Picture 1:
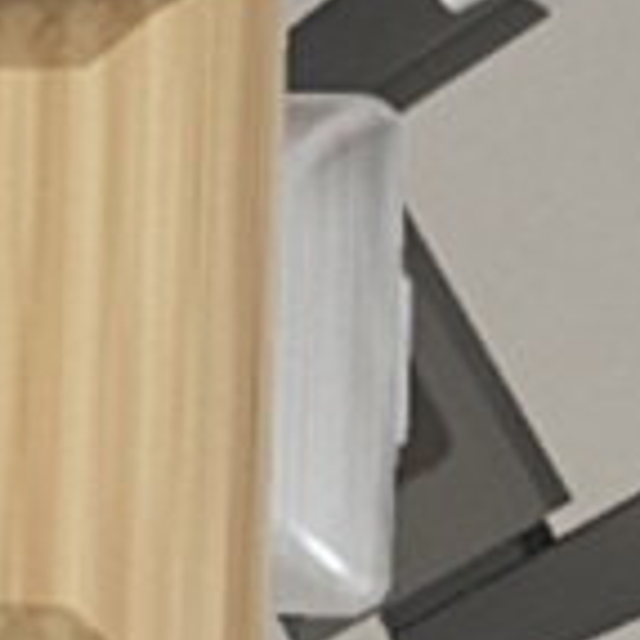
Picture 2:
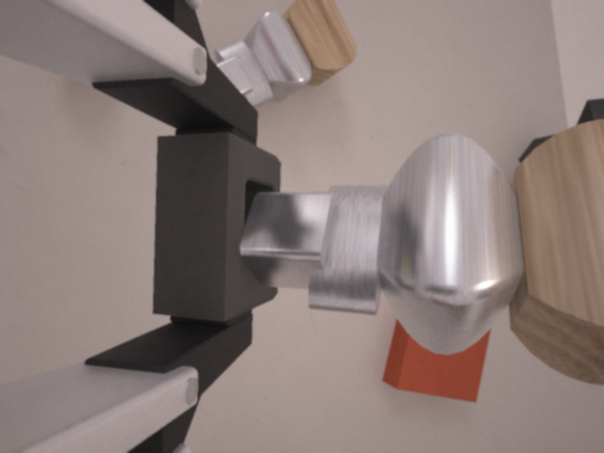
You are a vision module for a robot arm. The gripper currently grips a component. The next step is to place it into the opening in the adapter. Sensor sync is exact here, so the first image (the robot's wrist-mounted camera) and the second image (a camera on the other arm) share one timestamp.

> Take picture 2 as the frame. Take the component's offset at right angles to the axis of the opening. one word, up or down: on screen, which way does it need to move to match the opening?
up
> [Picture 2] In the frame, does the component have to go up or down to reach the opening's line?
It has to go up in the frame.
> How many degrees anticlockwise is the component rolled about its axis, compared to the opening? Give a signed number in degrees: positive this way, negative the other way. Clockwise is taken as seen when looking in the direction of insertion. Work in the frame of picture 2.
-32
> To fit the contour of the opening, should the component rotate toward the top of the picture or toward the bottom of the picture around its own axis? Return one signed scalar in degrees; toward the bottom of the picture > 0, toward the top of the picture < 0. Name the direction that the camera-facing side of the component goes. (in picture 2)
32
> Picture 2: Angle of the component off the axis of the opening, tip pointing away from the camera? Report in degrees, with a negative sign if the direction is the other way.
1
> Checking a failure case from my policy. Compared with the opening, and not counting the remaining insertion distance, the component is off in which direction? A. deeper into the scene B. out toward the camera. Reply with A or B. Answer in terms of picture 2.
B
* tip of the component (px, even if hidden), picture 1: x=318, y=359
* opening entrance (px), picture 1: x=327, y=414
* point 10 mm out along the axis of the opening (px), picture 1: x=299, y=417
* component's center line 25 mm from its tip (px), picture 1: x=247, y=355
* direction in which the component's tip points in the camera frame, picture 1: [0.20, 0.01, 0.98]
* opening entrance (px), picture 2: x=261, y=220
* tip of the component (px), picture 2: x=259, y=240
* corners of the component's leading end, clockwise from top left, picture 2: x=256, y=191, x=278, y=229, x=263, y=286, x=236, y=253
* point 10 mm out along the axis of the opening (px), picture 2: x=298, y=220
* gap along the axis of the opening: 0 mm
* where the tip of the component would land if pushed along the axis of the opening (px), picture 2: x=258, y=240
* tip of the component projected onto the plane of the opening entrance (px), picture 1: x=319, y=359
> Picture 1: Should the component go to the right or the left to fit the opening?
It should go to the right.
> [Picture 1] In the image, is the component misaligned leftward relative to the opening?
Yes
